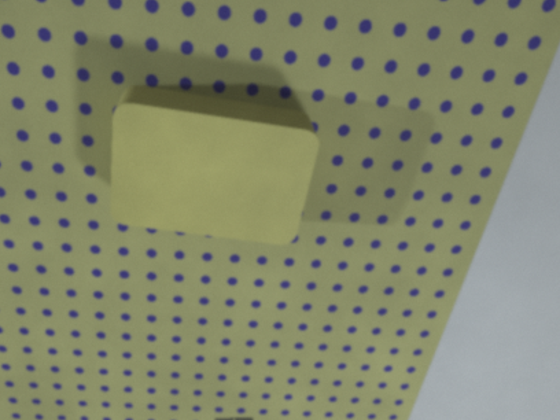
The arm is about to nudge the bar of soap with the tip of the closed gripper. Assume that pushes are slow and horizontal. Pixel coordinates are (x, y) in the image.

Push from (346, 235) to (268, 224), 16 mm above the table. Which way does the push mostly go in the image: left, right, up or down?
left

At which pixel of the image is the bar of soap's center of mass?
(211, 168)

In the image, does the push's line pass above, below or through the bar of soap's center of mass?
Below it

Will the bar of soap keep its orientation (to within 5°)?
No.
